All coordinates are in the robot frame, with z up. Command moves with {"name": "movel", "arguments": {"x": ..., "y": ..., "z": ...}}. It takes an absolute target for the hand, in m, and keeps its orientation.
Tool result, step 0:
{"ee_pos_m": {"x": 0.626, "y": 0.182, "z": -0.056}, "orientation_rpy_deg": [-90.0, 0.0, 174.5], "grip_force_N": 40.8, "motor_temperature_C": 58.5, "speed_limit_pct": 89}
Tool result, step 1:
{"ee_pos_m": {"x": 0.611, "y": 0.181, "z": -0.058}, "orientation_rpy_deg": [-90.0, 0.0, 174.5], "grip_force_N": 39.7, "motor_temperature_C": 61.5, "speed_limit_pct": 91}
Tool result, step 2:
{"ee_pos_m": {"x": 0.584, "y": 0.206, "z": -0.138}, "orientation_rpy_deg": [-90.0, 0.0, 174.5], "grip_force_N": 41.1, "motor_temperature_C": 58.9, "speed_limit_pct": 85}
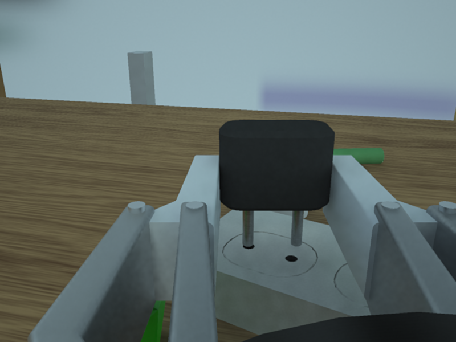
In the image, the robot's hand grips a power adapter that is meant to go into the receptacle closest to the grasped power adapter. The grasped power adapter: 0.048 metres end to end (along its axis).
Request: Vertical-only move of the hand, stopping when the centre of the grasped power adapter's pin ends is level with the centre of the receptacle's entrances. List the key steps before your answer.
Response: Now at {"x": 0.584, "y": 0.206, "z": -0.138}
Move by {"x": 0.000, "y": 0.000, "z": -0.005}
x: 0.584 + 0.000 = 0.584
y: 0.206 + 0.000 = 0.206
z: -0.138 - 0.005 = -0.143
Answer: {"name": "movel", "arguments": {"x": 0.584, "y": 0.206, "z": -0.143}}
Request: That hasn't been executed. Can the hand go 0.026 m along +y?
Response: {"name": "movel", "arguments": {"x": 0.584, "y": 0.232, "z": -0.138}}
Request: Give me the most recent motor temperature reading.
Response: 58.9 C
